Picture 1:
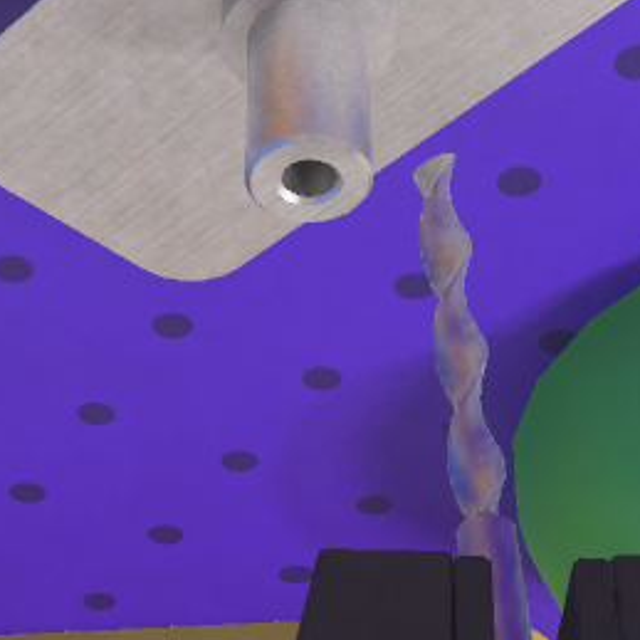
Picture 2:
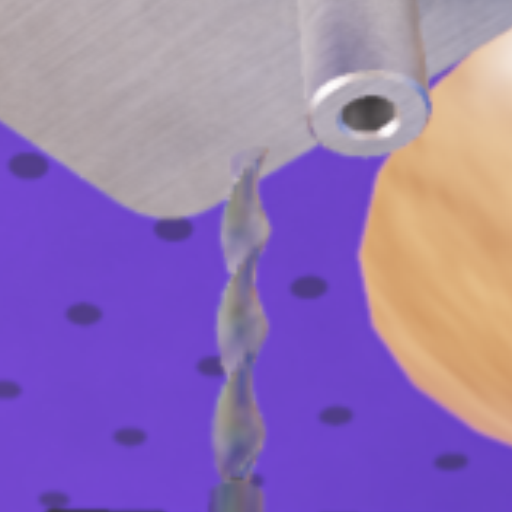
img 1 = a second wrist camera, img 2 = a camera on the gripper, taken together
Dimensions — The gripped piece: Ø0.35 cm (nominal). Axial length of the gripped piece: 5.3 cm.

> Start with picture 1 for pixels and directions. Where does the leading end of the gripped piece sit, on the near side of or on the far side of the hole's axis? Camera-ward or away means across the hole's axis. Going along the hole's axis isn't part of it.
Near side
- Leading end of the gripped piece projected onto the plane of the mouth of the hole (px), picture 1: [433, 152]
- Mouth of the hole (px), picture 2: [369, 118]
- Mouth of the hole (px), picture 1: [309, 182]
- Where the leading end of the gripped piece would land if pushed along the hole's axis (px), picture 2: [247, 143]
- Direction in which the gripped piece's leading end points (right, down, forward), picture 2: [0.10, -0.78, 0.62]
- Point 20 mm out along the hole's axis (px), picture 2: [391, 334]
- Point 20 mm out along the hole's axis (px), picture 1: [311, 413]
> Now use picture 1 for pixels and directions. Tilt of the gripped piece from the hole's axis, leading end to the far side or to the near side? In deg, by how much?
0.2° to the far side
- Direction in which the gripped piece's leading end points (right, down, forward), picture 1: [-0.06, -0.77, 0.63]
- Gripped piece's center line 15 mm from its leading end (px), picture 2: [242, 315]
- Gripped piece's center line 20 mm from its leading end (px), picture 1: [467, 399]
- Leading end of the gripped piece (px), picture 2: [248, 156]
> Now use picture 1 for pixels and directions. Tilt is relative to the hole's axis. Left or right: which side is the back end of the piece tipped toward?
Right
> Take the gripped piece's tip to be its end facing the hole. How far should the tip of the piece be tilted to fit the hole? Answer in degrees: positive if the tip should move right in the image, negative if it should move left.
+3.1°
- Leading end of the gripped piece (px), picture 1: [434, 166]
